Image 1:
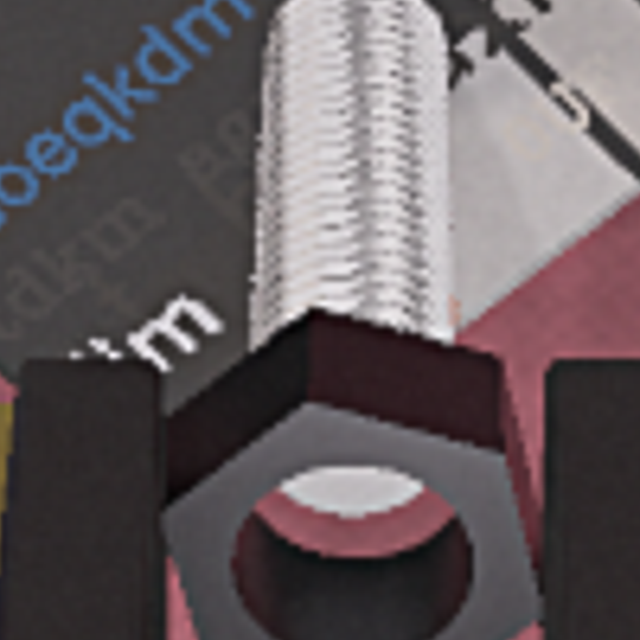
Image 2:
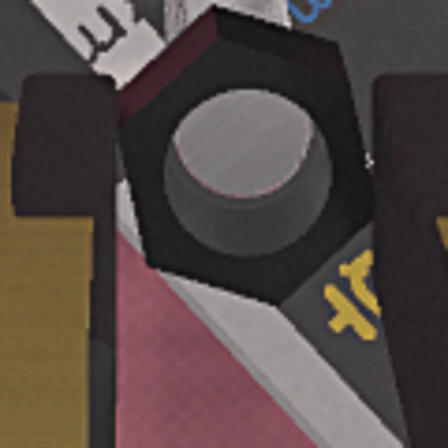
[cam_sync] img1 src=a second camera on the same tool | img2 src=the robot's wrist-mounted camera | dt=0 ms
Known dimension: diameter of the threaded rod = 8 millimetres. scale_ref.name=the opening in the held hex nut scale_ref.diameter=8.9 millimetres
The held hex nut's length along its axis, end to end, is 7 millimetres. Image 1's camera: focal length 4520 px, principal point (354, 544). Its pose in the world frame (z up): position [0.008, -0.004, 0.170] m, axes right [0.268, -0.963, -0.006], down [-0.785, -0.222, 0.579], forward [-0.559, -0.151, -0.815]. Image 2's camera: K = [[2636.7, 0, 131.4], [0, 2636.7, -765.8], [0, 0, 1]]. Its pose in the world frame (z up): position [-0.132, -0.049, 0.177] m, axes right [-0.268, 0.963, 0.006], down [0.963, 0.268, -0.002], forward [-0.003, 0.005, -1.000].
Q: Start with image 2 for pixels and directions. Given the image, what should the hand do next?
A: It's lined up and straight, so slide it straight on.
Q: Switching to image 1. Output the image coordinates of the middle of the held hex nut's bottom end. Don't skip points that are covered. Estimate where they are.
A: (355, 461)
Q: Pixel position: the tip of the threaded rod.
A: (351, 436)
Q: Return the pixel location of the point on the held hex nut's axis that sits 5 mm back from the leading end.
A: (353, 537)
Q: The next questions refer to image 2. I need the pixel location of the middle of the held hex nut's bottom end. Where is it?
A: (240, 130)
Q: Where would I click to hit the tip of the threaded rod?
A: (242, 130)
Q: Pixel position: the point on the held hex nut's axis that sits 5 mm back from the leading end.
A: (245, 161)
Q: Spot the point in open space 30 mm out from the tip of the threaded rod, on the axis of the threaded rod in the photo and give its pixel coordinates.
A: (274, 355)
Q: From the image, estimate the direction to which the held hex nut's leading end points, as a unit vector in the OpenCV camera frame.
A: [-0.01, 0.00, 1.00]
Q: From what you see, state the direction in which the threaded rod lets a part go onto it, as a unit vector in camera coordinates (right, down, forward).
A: [-0.01, 0.00, 1.00]
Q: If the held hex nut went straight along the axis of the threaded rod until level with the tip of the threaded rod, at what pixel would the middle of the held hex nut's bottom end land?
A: (239, 123)
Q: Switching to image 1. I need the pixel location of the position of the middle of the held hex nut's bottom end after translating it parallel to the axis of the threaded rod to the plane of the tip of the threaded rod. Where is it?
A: (355, 445)
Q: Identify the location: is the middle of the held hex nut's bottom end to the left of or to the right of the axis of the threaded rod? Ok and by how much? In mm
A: right, 0.2 mm
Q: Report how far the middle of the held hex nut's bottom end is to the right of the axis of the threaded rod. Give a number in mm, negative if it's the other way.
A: +0.2
